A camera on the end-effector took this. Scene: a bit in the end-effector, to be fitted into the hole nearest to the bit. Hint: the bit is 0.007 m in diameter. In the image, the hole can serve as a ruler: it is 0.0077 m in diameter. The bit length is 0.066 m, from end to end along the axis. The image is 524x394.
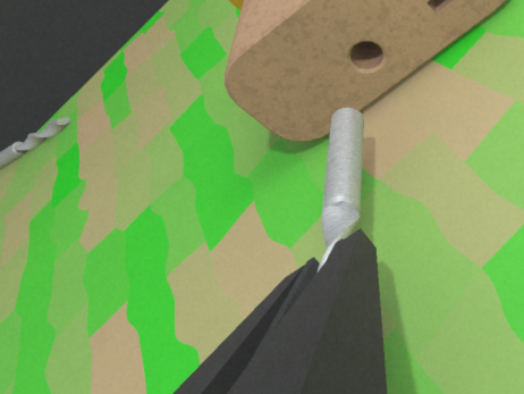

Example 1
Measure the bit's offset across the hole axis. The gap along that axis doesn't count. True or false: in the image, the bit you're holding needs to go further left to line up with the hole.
False
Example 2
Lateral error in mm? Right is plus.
-4.1 mm
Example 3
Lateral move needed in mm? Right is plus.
4.1 mm
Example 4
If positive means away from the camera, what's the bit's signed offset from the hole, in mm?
+5.0 mm
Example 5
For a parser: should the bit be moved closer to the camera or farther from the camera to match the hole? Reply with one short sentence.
It should be moved closer to the camera.
